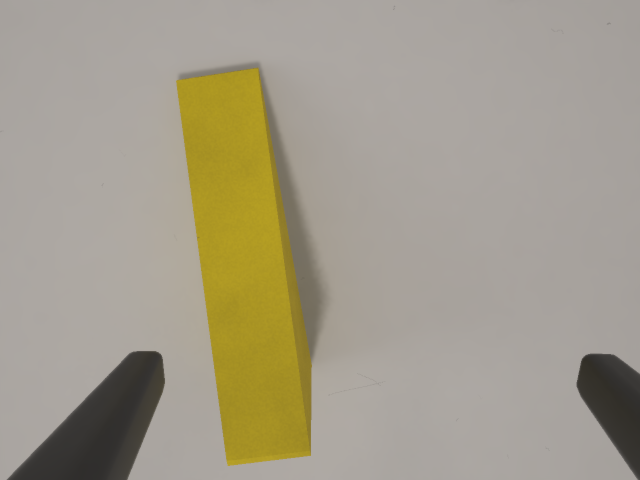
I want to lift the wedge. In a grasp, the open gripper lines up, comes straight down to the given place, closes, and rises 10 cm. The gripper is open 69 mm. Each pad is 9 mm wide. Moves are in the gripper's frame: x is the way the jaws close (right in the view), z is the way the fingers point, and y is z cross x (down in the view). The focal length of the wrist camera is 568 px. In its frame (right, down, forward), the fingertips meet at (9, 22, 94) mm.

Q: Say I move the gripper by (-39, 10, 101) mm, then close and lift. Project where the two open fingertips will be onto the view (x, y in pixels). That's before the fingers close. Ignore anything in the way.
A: (124, 222) and (330, 224)

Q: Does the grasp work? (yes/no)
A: yes
